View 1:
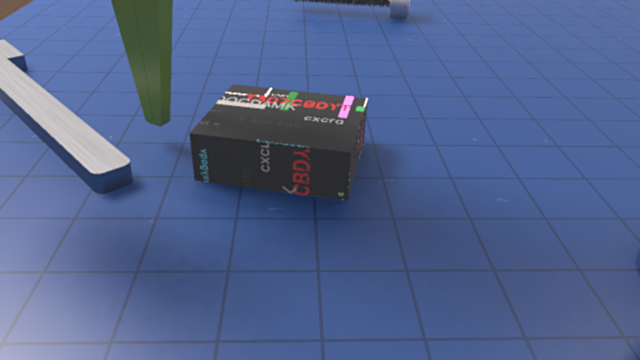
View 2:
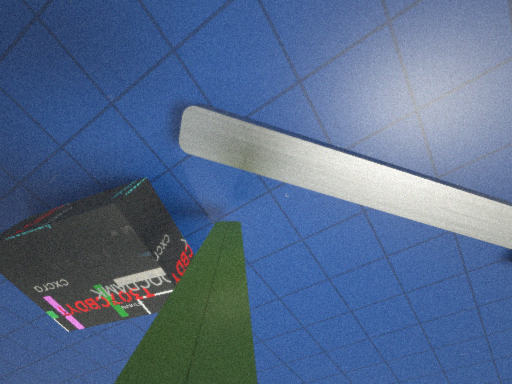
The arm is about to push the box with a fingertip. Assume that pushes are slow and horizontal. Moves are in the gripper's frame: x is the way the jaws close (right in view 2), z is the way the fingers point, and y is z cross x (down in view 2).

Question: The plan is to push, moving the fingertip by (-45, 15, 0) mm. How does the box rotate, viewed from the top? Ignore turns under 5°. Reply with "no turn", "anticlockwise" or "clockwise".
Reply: no turn

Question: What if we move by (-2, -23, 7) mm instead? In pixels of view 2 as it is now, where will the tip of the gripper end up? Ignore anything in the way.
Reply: (223, 181)
